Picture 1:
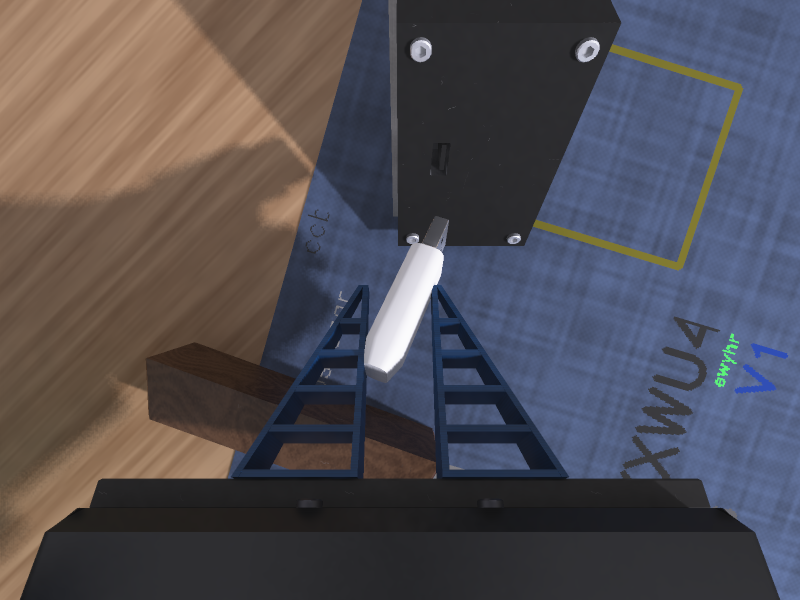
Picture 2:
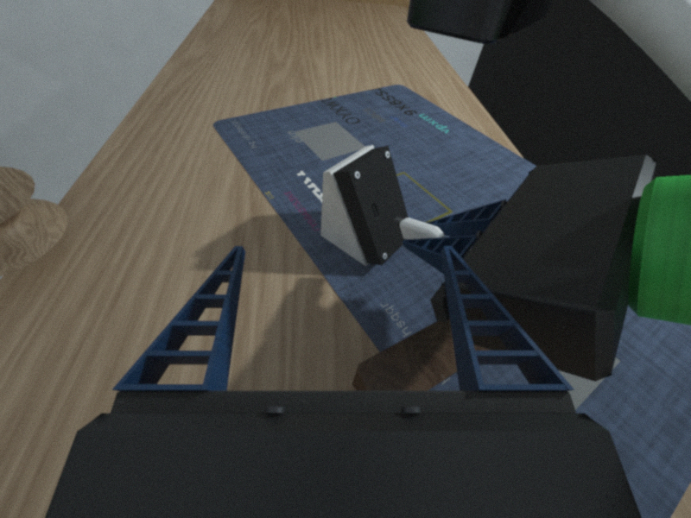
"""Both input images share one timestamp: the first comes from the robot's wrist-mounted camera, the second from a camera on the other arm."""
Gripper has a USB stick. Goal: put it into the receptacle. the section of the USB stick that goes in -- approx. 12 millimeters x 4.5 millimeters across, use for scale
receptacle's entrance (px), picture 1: [440, 159]
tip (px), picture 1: [440, 230]
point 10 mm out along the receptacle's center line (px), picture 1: [441, 184]
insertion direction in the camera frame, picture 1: [0.00, -0.87, 0.49]
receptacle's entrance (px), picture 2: [375, 211]
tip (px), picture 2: [397, 225]
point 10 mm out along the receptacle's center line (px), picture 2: [385, 211]
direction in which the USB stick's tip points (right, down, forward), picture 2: [-0.39, -0.29, 0.87]
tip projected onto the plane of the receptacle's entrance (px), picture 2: [380, 224]
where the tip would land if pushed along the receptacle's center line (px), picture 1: [437, 188]

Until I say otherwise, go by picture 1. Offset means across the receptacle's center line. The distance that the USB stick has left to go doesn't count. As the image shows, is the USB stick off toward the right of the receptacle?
No

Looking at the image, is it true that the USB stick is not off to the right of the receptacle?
Yes

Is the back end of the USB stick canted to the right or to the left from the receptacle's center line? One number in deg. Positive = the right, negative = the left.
-21.6

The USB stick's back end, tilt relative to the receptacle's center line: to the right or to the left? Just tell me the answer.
left

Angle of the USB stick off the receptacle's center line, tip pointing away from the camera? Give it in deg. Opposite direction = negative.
+4.1

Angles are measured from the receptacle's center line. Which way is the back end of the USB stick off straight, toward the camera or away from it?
Toward the camera, by 4.1°.

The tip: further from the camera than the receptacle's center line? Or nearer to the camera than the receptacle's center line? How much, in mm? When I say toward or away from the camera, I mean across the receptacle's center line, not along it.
11.9 mm further

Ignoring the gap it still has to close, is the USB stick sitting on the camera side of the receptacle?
No
